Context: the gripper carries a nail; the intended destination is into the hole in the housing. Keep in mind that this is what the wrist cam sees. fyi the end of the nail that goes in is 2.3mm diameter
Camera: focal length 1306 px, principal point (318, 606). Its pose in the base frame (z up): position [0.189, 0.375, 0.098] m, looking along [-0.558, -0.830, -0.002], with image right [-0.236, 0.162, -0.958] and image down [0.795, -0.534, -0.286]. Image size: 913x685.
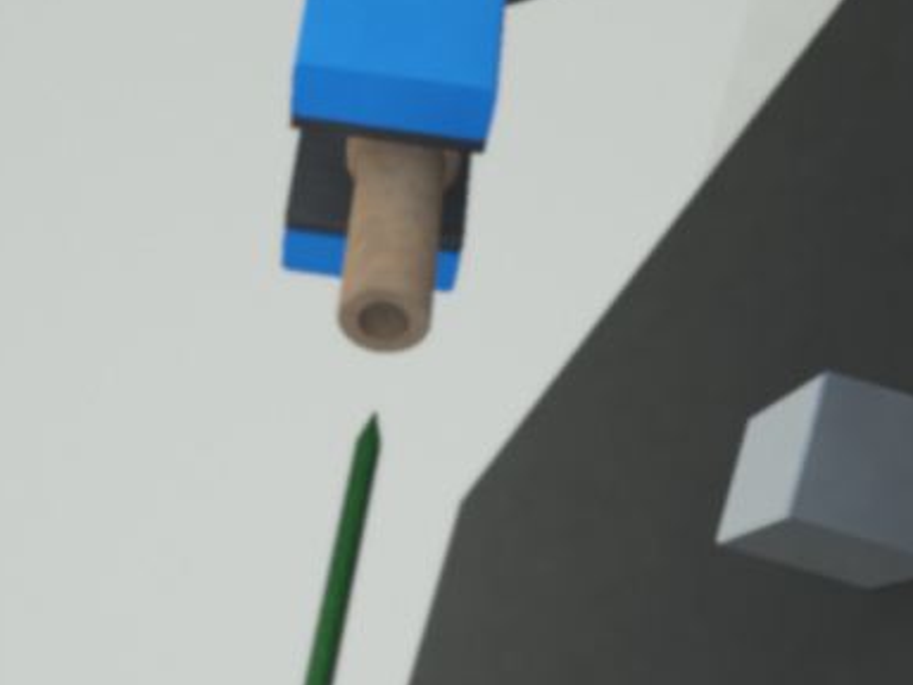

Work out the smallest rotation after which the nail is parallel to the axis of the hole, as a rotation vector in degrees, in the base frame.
[0, 4, 3]
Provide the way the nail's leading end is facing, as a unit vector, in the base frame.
[-1.00, 0.05, 0.07]
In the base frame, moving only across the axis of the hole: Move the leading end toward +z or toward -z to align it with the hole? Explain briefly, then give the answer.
Move to the right ≈ -0.2 mm, along [-0.13, 0.12, -0.98]
Move away from the viewer ≈ 9.8 mm, along [-0.02, -0.99, -0.12]
z: -0.2 × -0.98 + 9.8 × -0.12 = -1.0 mm
Answer: -z
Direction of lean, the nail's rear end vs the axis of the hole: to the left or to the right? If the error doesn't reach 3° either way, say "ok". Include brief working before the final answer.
Leading end at (375, 412)
20 mm back along its center line: (334, 608)
If it were straight, that would be at (352, 604)
The difference has a component of 17.6 px to the left
At about 12.91 px/mm, that's 17.6 / 12.91 = 1.4 mm
Its rear end leans asin(1.4 / 20) = 4° that way, so its leading end points to the right
Answer: left
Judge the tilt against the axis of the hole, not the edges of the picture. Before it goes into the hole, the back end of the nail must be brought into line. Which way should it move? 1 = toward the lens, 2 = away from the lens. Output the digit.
1
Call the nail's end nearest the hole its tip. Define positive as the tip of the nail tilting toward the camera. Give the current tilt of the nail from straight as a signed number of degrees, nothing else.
3
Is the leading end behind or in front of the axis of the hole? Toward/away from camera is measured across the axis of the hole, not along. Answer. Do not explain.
in front
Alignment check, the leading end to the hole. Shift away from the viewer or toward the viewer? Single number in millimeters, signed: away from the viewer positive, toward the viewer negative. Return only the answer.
+9.8
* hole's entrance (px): (383, 321)
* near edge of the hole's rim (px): (385, 302)
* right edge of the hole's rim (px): (409, 324)
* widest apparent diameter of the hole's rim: 52 px
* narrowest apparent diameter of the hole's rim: 38 px
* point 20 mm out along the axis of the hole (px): (365, 474)
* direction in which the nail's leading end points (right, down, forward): [0.18, -0.84, 0.51]
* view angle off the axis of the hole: 44°
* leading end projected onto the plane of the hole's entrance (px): (394, 245)
